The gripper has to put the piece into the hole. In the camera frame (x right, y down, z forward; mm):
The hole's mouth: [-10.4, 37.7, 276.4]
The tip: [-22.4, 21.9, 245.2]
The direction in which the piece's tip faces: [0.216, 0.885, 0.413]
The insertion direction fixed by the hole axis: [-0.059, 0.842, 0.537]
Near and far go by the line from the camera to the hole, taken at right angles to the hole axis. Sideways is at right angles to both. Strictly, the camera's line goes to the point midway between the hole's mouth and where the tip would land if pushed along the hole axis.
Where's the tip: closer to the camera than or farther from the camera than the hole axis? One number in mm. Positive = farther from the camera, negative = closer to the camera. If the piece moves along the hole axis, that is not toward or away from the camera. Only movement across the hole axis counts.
-17
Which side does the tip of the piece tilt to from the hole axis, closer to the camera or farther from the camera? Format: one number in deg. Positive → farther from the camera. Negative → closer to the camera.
-8
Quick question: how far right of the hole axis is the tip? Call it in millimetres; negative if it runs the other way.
-14
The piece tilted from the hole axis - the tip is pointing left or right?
Right
